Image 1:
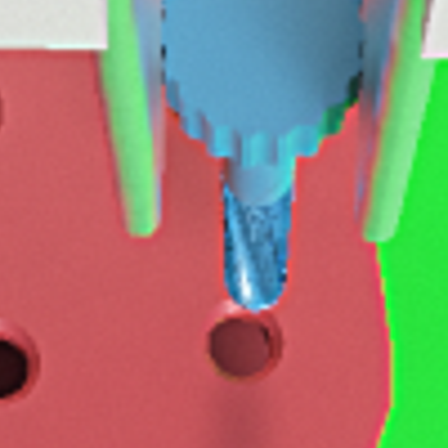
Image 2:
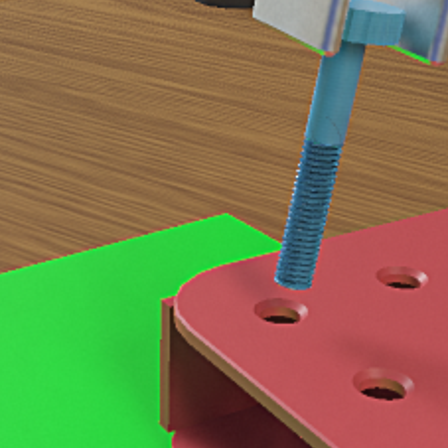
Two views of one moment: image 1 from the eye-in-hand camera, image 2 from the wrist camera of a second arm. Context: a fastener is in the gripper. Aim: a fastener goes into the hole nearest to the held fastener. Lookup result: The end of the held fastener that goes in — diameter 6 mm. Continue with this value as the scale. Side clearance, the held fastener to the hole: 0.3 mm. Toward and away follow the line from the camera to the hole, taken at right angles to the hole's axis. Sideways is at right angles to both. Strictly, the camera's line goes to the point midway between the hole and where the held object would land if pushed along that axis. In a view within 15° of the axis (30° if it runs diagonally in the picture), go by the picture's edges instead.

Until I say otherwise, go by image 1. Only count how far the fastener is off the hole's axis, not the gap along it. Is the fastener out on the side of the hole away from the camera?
Yes

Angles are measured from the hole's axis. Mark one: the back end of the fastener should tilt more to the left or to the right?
right

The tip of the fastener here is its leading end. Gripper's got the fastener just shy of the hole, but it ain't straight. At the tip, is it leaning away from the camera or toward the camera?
Away

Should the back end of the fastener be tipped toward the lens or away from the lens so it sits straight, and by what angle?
Away from the lens, 6°
